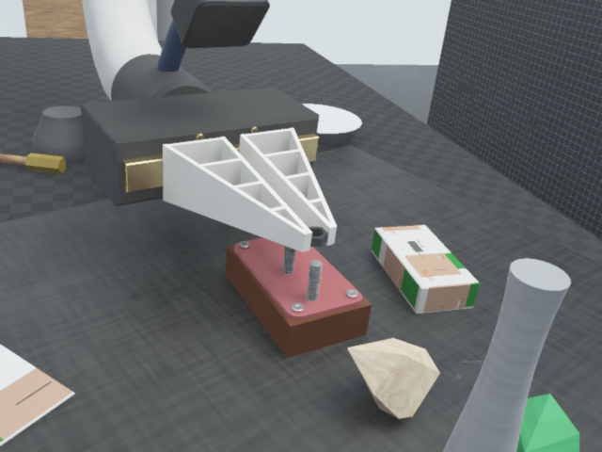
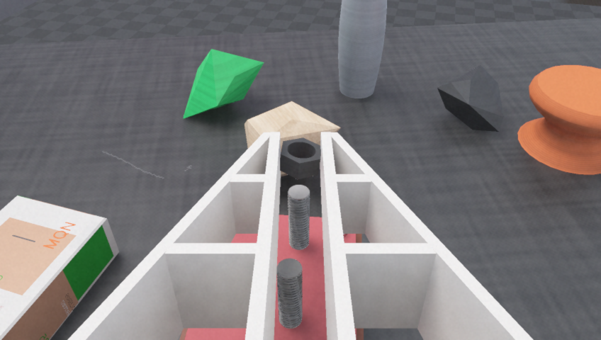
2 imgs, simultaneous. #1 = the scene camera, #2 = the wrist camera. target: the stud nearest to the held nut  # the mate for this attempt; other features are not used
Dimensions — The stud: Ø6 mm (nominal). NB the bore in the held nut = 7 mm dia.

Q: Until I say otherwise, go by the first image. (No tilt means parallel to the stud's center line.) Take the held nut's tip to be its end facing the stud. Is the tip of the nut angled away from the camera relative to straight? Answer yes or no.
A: yes
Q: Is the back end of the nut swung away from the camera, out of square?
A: No
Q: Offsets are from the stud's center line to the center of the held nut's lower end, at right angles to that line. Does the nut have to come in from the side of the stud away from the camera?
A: Yes
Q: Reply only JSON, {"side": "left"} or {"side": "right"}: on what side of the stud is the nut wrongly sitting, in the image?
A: {"side": "left"}
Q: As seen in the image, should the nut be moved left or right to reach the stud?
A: Right
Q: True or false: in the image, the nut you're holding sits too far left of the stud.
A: True
